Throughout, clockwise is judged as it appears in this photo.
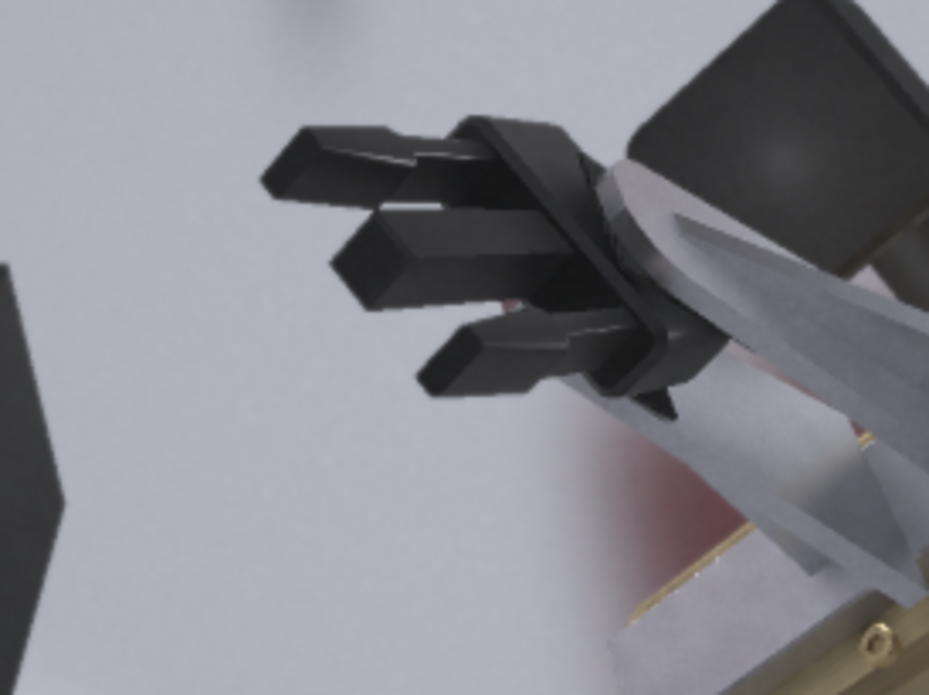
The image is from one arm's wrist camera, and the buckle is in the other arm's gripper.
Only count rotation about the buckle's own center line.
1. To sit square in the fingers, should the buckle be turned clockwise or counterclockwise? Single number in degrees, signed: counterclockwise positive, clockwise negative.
-4.5
